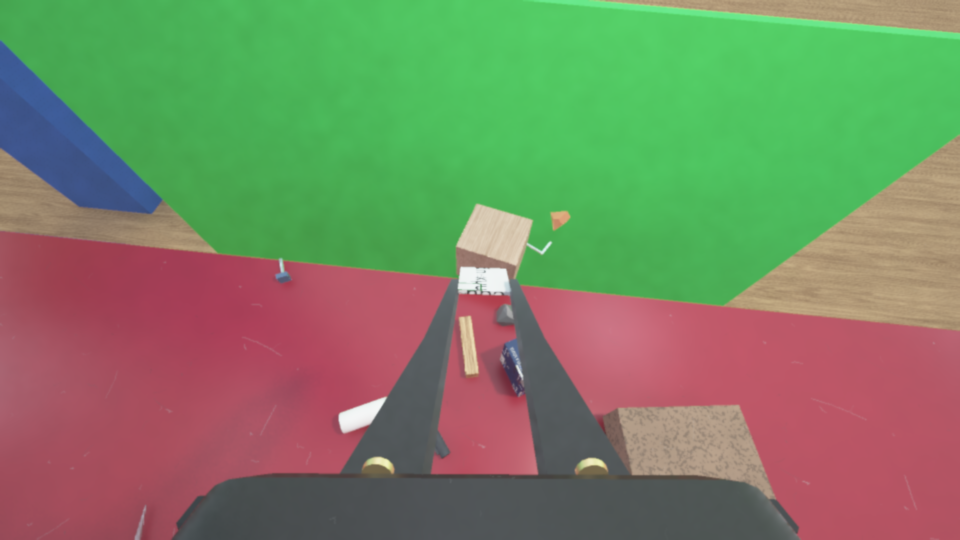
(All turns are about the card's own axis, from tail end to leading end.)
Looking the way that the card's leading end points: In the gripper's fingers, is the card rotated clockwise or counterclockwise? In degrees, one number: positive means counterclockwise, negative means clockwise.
-3
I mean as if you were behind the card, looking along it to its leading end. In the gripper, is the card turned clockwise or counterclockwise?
clockwise
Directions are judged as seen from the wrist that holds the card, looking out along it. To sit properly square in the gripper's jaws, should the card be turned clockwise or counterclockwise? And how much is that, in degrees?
counterclockwise, 3°
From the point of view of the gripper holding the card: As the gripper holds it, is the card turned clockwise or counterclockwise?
clockwise
